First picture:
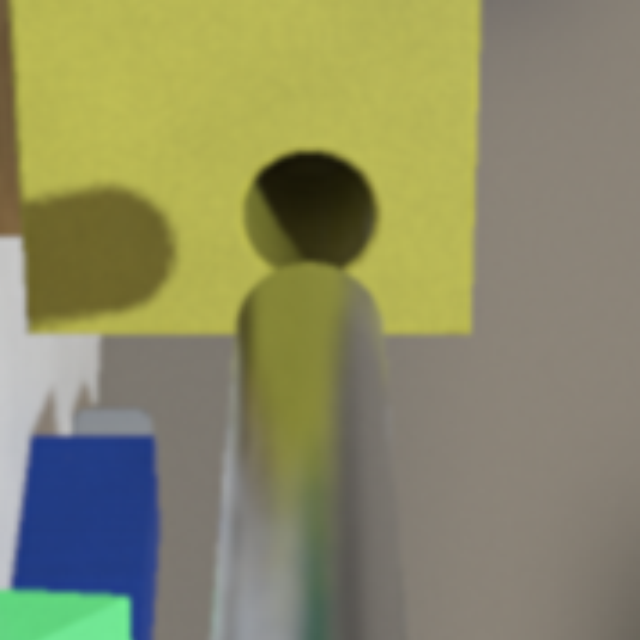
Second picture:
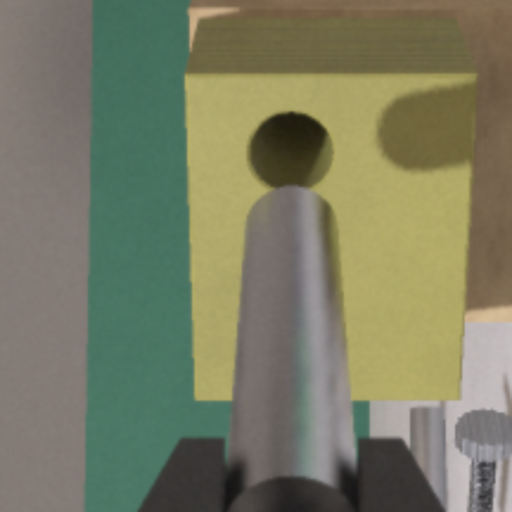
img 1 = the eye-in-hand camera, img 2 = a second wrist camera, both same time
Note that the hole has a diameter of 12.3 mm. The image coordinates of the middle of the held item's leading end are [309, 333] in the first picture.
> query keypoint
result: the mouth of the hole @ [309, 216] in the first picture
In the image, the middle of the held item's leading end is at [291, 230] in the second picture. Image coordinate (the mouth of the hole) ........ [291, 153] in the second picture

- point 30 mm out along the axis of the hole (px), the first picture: [310, 334]
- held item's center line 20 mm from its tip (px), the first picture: [309, 432]
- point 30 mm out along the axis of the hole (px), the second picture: [290, 229]
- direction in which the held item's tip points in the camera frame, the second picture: [0.00, -0.43, 0.90]
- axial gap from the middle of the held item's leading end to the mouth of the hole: 30.0 mm
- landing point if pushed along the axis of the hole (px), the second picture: [292, 154]
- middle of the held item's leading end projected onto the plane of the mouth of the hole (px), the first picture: [308, 215]

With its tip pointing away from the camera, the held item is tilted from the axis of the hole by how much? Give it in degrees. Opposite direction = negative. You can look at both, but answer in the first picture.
0.0

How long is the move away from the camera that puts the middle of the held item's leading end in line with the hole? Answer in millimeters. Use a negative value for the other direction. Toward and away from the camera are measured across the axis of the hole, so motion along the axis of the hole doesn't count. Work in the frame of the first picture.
0.1

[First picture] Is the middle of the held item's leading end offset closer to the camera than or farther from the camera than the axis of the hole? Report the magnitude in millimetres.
0.1 mm closer
